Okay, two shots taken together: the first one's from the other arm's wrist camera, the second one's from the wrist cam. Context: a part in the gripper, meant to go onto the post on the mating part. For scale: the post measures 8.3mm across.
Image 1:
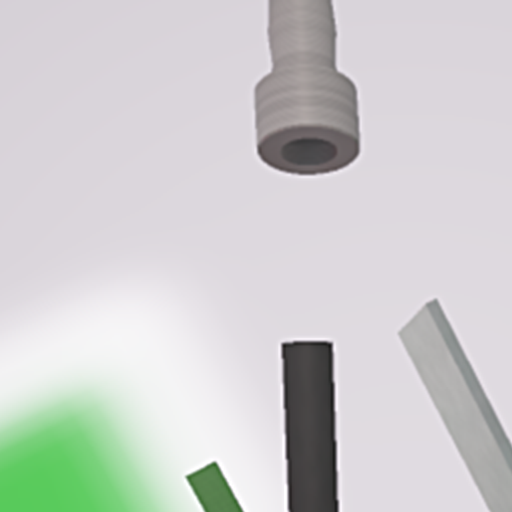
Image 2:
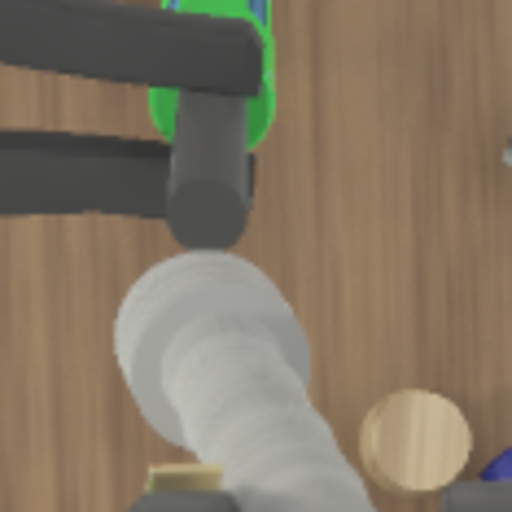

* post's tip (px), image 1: (307, 342)
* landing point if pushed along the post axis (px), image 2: (207, 229)

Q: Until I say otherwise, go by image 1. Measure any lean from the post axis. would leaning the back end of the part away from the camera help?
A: no
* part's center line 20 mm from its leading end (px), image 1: (302, 29)
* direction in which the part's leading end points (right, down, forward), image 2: [-0.35, -0.44, 0.83]
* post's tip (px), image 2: (206, 216)
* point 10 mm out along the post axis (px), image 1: (304, 278)
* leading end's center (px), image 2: (202, 333)
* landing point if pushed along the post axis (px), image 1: (315, 342)
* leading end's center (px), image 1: (309, 152)
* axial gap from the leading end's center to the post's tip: 29.0 mm
